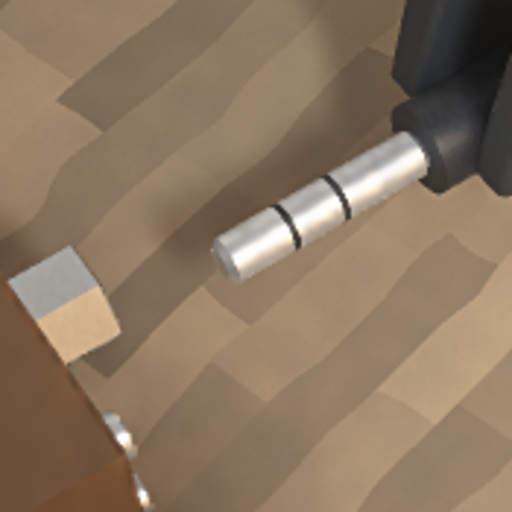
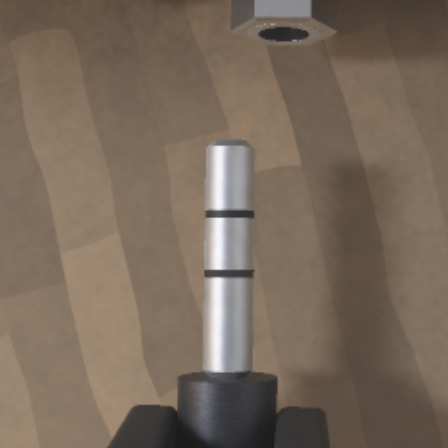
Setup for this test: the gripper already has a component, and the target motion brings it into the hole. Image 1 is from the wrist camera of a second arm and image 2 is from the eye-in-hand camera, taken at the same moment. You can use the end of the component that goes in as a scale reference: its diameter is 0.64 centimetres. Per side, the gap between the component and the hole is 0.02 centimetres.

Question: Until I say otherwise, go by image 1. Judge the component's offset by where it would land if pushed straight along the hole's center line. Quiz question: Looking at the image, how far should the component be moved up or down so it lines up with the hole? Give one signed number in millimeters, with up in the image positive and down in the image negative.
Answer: +4.8 mm
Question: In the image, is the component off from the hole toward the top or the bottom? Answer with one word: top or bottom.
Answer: bottom
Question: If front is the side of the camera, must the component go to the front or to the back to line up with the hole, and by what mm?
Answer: To the back, 4.9 mm.
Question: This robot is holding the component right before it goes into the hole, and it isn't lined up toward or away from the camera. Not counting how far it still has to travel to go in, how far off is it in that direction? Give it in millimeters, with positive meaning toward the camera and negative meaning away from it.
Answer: +4.9 mm
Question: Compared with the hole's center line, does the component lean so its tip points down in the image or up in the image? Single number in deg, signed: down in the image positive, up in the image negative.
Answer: 0
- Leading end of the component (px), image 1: (220, 264)
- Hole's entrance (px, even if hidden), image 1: (95, 291)
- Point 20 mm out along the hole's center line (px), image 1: (229, 214)
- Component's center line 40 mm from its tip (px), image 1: (482, 113)
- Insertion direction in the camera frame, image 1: [-0.84, 0.51, -0.17]
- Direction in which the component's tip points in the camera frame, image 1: [-0.84, 0.51, -0.18]
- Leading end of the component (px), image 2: (230, 141)
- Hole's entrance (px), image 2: (283, 34)
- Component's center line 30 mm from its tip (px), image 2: (227, 376)
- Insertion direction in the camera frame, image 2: [0.01, -1.00, 0.08]
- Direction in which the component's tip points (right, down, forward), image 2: [0.01, -1.00, 0.08]
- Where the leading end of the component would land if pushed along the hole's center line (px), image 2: (232, 30)
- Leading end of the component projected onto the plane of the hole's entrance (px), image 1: (120, 322)
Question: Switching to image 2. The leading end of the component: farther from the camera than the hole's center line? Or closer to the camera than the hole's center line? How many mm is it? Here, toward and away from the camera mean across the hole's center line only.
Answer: Closer, 1.1 mm
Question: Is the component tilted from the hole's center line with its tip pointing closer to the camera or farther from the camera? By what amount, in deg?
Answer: 0°
